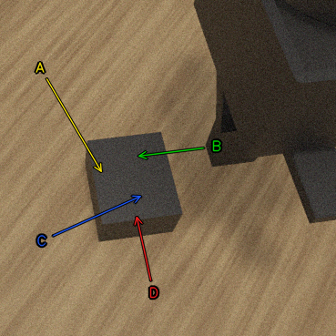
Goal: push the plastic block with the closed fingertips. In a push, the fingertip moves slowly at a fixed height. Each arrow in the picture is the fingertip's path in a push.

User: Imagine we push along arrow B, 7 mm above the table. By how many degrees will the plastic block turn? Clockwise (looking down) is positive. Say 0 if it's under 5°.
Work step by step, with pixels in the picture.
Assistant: The push goes from (203, 148) to (139, 156).
In the picture, it goes mostly left.
The center of mass is at (130, 186). Projected to the push's height, it's at (128, 190).
The push's line passes above the center of mass.
Pushing left, above the center of mass, turns it counterclockwise.
Answer: -27
